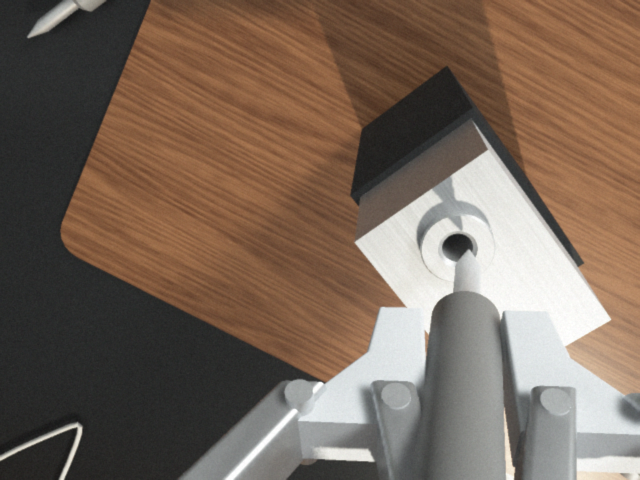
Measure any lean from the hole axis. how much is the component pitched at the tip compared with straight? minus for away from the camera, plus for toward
+4°
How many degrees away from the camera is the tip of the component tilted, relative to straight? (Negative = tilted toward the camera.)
-4°
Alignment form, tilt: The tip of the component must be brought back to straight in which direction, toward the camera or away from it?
The tip must be brought back 4° away from the camera.
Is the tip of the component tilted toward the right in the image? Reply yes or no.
yes
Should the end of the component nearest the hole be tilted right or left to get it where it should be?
left
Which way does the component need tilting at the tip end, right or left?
Left
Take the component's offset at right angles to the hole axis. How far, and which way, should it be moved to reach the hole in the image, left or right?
2.2 mm left
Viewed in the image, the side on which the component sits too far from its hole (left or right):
Right
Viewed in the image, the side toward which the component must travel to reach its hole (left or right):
Left
